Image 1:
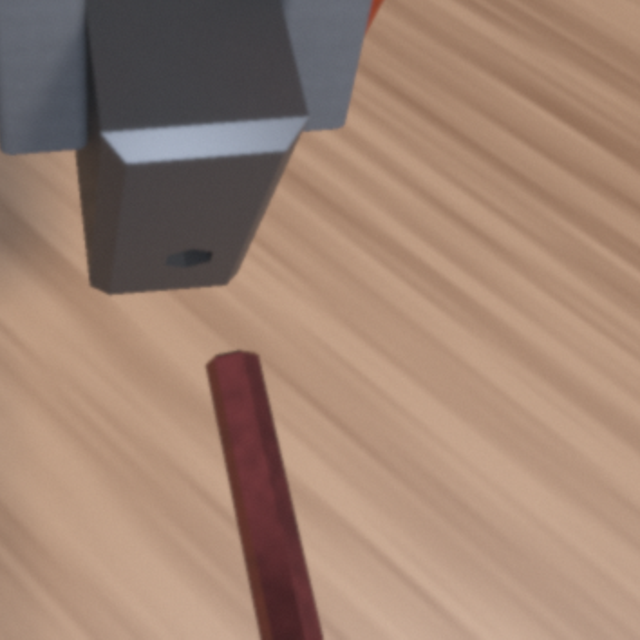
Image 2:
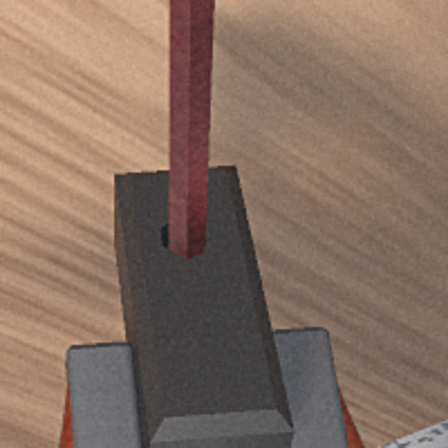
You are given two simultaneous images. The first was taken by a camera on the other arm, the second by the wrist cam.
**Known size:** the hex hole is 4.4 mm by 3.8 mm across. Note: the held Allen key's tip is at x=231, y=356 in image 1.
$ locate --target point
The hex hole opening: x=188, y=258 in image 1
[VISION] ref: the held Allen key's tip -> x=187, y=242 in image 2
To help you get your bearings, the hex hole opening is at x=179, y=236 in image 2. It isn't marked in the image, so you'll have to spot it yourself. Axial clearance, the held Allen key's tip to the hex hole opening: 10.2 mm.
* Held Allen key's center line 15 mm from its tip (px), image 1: x=280, y=586
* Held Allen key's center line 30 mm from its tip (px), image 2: x=191, y=39
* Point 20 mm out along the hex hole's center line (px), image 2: x=188, y=121
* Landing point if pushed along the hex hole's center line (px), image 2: x=183, y=296
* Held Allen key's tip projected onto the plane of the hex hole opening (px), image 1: x=207, y=225
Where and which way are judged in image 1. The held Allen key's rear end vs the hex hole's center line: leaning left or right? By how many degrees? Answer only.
Right, 2 degrees
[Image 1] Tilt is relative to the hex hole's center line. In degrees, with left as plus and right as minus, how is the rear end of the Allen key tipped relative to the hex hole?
-2°
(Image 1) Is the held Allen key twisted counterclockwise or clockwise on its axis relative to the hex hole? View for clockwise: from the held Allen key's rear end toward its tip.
Clockwise
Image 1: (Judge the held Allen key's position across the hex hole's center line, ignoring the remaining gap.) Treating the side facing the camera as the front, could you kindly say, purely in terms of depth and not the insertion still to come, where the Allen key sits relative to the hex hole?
In front of it
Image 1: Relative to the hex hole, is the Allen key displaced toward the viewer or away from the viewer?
Toward the viewer
